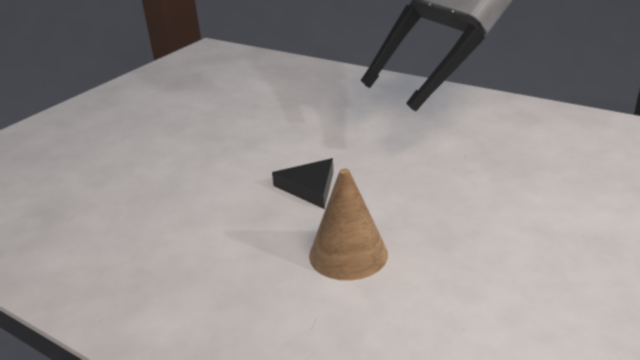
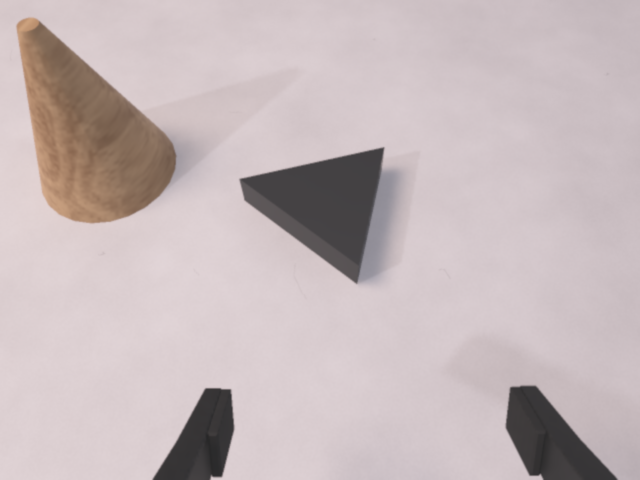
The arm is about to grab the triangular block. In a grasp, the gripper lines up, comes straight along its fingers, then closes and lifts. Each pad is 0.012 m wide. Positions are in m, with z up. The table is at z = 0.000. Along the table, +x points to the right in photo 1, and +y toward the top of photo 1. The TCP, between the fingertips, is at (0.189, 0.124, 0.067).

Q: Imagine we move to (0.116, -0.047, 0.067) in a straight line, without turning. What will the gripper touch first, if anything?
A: The wooden cone
